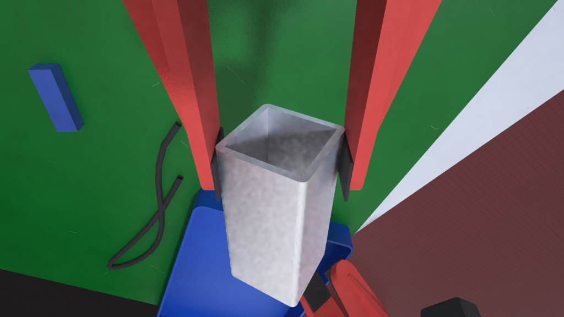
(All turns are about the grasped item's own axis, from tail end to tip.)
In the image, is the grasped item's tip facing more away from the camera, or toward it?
away

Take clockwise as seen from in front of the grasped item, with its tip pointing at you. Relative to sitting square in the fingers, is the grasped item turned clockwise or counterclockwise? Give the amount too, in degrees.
29 deg counterclockwise

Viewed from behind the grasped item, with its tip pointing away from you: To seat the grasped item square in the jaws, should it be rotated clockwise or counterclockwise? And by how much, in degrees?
29 deg counterclockwise
